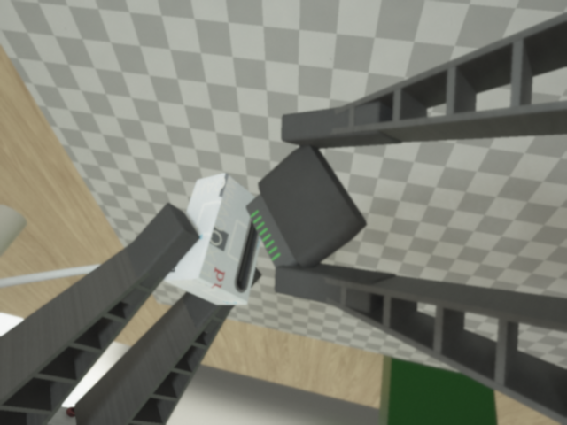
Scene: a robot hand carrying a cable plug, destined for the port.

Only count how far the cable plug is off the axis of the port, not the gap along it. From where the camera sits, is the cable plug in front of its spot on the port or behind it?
in front
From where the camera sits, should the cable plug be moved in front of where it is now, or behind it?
behind
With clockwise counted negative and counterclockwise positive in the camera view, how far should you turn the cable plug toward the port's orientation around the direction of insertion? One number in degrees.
-20.1°
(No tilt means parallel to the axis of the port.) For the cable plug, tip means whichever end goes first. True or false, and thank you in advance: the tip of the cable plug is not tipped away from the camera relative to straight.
True
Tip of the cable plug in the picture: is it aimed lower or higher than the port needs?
lower
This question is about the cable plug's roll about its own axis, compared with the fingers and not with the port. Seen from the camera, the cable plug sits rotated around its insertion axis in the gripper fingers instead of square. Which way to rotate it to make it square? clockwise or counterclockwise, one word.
counterclockwise
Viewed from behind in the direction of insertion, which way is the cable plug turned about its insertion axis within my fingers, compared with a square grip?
Clockwise
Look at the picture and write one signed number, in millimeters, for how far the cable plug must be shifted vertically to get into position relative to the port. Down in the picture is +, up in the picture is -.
+3.5 mm
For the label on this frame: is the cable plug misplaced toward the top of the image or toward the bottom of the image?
Top
